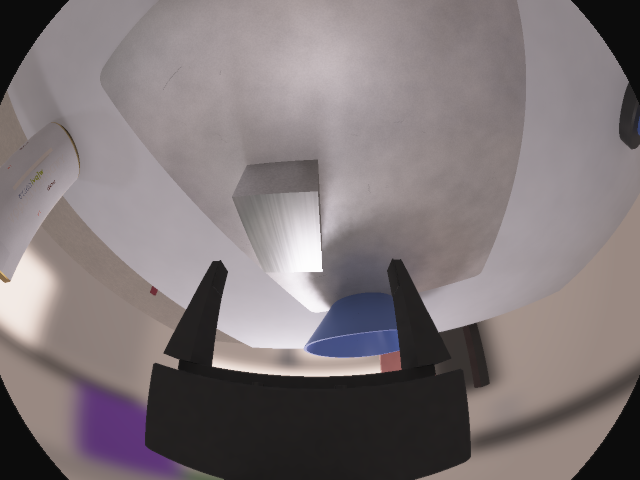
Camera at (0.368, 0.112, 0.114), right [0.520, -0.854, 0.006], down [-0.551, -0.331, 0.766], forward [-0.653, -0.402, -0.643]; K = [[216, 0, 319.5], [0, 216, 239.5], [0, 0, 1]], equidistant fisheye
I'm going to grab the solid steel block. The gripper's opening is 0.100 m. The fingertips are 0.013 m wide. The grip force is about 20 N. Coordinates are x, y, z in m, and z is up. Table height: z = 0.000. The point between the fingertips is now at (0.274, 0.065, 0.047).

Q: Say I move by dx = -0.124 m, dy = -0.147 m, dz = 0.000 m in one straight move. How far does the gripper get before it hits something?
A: About 0.095 m

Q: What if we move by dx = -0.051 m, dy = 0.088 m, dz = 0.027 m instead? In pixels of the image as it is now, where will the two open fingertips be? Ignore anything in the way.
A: (107, 287) and (208, 303)
